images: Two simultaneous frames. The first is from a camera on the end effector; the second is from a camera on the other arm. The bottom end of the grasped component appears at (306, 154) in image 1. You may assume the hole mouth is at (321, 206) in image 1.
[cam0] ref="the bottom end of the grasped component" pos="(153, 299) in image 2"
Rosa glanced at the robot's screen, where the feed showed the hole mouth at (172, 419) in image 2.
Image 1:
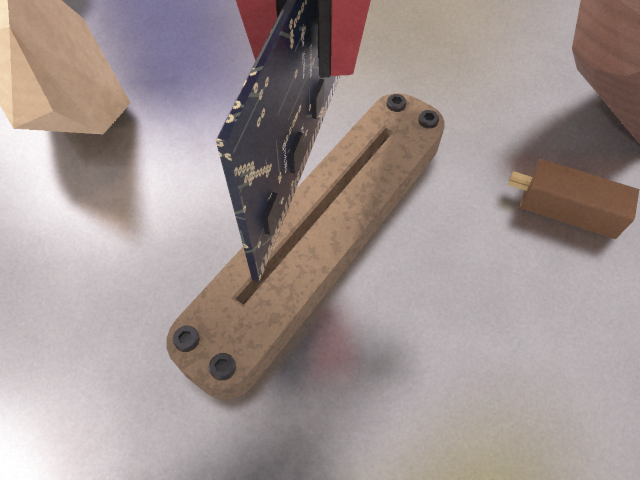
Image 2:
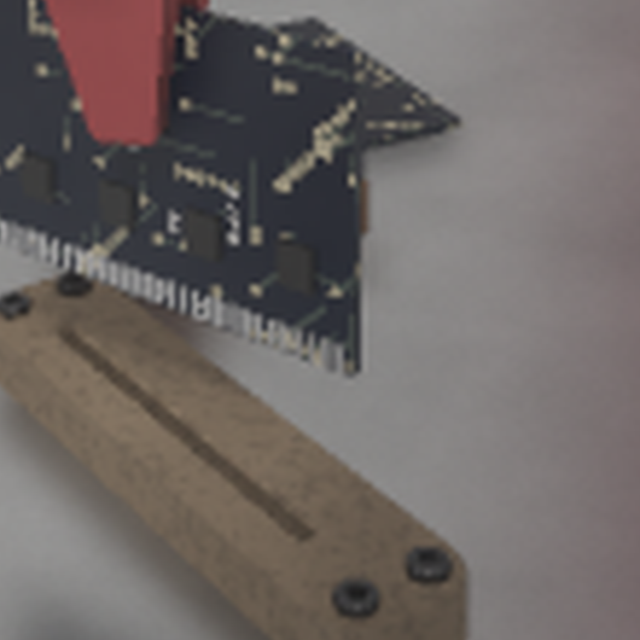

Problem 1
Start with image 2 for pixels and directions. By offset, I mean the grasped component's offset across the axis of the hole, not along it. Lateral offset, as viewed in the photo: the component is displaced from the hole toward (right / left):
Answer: Left
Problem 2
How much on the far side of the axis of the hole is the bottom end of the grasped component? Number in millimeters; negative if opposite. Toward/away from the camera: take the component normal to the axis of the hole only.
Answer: -3.2
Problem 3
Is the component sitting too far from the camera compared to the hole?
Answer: No
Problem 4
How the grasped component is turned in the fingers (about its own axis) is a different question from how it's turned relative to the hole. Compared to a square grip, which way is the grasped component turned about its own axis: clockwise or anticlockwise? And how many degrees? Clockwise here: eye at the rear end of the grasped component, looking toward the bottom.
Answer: 19.3° clockwise
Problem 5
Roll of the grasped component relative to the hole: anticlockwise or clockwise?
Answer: anticlockwise
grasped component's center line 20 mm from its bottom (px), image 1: (304, 87)
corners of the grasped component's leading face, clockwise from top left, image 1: (340, 57), (347, 59), (261, 277), (254, 275)
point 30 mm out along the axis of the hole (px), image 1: (321, 123)
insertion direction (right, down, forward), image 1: [0.00, 0.49, 0.87]
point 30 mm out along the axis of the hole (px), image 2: (158, 222)
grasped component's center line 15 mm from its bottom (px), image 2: (150, 195)
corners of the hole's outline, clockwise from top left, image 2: (52, 328), (67, 323), (317, 530), (300, 537)
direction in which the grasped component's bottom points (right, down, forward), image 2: [0.04, 0.93, 0.37]
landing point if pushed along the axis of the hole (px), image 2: (163, 433)
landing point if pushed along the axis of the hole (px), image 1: (308, 206)
